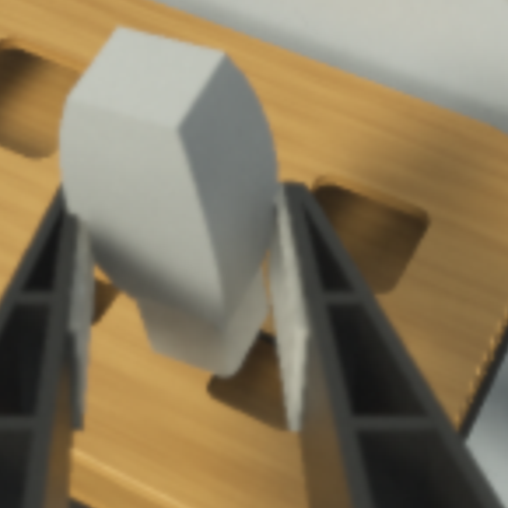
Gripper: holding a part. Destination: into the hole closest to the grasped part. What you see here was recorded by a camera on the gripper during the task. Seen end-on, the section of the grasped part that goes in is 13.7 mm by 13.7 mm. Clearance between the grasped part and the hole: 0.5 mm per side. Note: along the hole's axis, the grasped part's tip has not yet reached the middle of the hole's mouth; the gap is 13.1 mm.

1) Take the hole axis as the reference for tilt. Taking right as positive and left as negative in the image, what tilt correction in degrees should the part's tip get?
-10°
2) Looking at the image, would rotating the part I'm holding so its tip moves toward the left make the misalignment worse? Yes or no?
No
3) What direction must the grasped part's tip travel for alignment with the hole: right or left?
Right
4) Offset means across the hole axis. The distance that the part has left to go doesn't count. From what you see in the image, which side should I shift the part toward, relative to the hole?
The right
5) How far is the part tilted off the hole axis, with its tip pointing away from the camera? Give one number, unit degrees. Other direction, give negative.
2
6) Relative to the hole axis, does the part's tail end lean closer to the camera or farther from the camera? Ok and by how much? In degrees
Closer, 2°
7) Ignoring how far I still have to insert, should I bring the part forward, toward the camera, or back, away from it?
I should bring it back.
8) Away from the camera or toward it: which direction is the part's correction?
Away from the camera.
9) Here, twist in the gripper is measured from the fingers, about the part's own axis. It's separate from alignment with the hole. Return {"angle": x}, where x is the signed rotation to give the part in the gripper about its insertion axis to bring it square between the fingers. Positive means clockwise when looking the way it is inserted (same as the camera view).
{"angle": -28}
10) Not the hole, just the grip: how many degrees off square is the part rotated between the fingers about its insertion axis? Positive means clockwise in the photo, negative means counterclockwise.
28°
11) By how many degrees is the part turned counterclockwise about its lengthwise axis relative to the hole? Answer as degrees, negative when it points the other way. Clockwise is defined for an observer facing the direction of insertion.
1
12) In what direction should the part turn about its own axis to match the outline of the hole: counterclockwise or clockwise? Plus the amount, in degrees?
Clockwise, 1°
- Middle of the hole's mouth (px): (267, 377)
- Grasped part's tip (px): (210, 328)
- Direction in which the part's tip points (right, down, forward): [0.17, 0.64, 0.75]
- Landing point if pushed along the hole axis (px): (207, 379)
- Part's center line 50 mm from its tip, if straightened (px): (224, 71)
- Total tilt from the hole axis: 10°
